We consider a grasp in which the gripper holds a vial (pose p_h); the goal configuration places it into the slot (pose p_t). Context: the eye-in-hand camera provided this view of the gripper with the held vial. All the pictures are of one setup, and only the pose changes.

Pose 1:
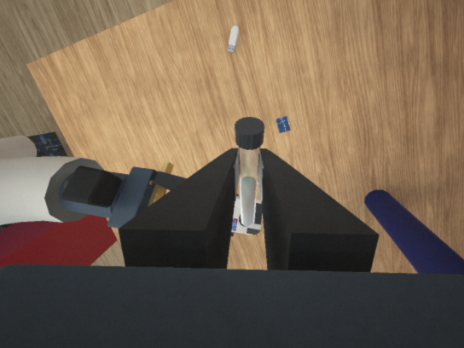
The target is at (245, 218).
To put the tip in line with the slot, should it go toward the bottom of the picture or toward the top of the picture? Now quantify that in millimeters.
up, 2 mm

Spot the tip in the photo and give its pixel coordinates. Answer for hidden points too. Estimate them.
(247, 220)

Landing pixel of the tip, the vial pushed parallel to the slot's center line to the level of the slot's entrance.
(248, 220)

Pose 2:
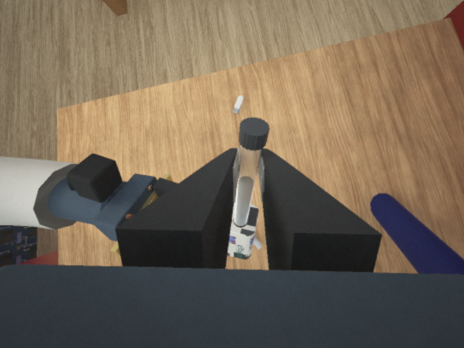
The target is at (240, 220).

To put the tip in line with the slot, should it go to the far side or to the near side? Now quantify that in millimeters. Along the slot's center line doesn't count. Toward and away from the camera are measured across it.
0 mm

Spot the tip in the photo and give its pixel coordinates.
(240, 220)

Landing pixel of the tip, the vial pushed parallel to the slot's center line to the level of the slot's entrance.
(240, 220)

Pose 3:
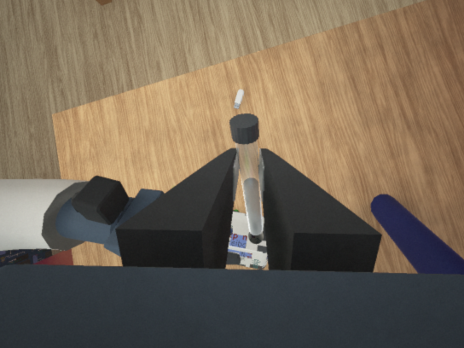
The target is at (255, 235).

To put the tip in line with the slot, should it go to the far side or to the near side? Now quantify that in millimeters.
near side, 3 mm

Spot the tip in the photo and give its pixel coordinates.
(256, 229)

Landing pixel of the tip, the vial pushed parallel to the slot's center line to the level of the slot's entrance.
(255, 232)

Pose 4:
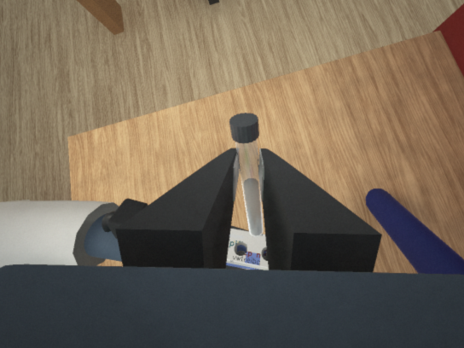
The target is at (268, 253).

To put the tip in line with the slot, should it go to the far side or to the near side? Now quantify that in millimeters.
0 mm

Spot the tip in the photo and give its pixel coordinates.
(256, 231)

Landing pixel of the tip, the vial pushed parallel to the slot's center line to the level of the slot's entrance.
(254, 250)
